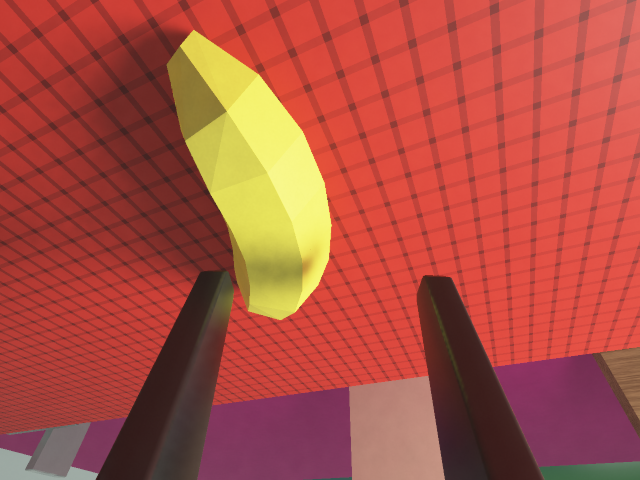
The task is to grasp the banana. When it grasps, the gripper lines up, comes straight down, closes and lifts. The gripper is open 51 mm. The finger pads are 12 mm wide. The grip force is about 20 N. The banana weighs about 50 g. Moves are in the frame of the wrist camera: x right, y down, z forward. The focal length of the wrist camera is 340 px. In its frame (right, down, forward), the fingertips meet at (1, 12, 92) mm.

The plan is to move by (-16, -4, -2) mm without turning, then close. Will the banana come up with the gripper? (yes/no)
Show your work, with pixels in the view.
Open fingertips: (168, 266) and (361, 270)
Their height above the table: 34 mm
Way in: clear.
Between the pads: nothing. They close 6 mm short of it.
Answer: no
